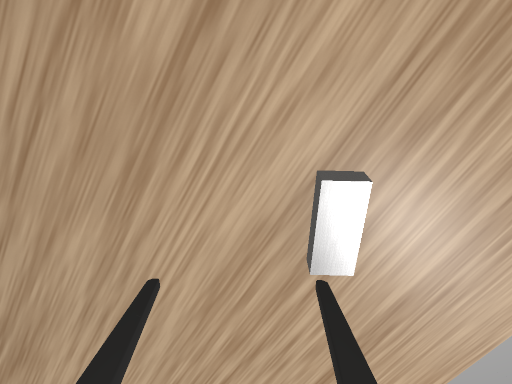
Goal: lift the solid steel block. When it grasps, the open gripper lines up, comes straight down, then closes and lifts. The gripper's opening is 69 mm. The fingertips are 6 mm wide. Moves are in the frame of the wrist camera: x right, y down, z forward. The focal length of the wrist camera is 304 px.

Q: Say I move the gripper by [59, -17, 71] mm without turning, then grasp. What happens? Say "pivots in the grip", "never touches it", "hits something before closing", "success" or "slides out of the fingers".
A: success

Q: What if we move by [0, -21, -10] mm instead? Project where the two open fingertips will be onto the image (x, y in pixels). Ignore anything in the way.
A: [152, 239] and [320, 241]

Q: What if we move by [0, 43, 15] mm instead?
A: [169, 361] and [309, 363]

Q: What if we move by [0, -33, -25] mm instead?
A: [137, 211] and [329, 212]

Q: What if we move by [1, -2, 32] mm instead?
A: [179, 262] and [305, 263]
